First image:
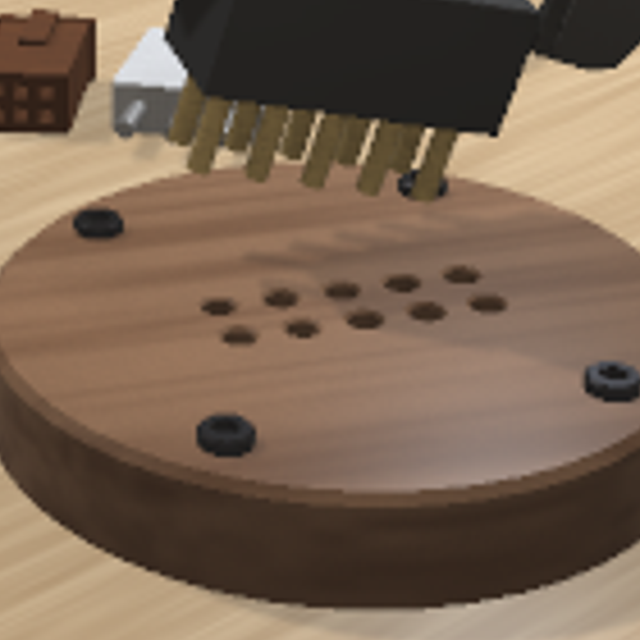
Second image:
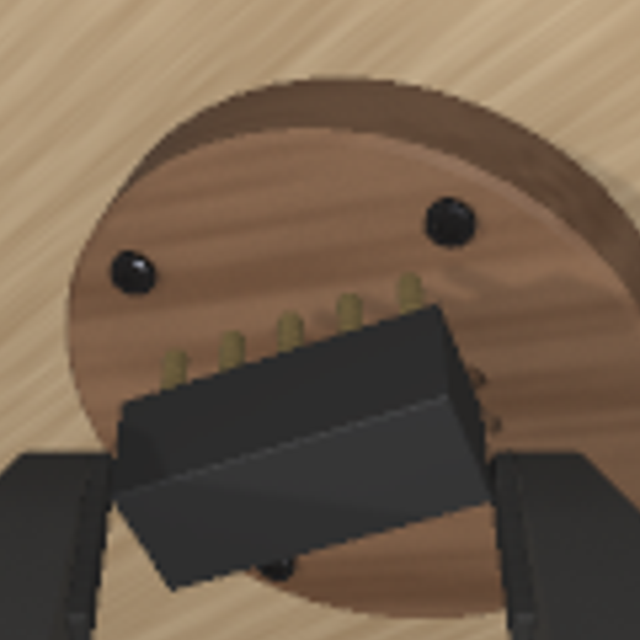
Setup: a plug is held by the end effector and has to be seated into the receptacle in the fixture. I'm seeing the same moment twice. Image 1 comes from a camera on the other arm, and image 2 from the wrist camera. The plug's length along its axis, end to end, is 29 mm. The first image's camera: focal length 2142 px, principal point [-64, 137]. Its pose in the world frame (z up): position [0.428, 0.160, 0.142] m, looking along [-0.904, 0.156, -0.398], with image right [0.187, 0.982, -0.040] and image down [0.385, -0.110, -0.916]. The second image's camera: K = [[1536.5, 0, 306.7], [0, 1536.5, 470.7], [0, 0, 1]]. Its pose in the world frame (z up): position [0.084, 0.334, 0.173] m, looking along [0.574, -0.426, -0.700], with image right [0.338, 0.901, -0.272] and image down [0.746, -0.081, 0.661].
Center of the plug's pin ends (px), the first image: [300, 169]
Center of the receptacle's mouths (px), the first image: [352, 304]
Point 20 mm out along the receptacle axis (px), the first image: [358, 157]
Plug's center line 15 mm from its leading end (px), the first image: [336, 66]
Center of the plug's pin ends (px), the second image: [302, 344]
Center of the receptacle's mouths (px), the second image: [368, 414]
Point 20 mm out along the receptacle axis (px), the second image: [331, 510]
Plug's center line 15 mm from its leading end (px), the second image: [301, 419]
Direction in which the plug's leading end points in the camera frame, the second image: [0.00, -0.67, 0.74]
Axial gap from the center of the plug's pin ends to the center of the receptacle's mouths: 10 mm
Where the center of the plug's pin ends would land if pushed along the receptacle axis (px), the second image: [322, 300]
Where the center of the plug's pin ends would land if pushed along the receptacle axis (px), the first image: [298, 236]

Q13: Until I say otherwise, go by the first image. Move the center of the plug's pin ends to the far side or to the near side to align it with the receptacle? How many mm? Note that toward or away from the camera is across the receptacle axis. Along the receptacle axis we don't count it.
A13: 19 mm to the near side

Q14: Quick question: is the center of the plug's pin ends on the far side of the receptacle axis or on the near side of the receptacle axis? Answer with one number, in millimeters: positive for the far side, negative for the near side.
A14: 19

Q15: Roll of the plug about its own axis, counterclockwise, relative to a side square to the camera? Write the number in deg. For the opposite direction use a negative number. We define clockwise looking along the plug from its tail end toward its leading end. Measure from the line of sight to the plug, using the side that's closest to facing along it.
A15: 28

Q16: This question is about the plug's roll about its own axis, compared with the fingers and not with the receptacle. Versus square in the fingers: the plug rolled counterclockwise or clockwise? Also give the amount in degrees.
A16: 22° counterclockwise

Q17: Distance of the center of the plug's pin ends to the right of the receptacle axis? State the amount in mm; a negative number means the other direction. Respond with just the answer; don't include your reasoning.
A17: -7

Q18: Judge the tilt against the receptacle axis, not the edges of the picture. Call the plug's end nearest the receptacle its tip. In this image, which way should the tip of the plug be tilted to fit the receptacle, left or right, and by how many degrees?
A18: Right, 16 degrees
